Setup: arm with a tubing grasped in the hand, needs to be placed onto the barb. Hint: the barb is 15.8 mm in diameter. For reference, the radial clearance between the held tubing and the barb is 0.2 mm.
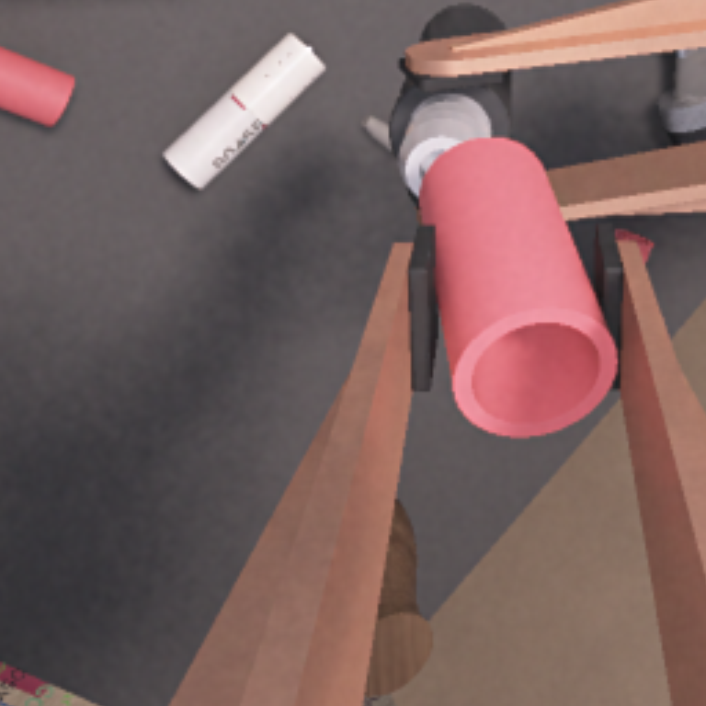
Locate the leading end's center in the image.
(483, 192)
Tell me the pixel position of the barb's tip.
(442, 171)
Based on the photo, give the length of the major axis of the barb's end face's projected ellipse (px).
73
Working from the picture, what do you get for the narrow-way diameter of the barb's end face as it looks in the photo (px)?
68
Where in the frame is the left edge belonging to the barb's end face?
(405, 166)
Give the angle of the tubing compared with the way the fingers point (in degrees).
15
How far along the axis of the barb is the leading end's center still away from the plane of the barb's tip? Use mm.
10 mm
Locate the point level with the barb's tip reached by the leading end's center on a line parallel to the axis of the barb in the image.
(485, 170)
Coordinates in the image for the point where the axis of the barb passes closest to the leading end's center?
(437, 194)
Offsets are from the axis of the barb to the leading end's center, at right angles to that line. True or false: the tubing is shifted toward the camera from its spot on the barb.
True
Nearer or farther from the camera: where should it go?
farther
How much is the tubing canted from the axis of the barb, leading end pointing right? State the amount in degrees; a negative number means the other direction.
-12
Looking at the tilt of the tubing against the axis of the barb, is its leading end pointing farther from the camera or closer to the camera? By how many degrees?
10° closer
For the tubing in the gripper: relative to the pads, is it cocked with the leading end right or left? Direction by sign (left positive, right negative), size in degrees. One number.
11
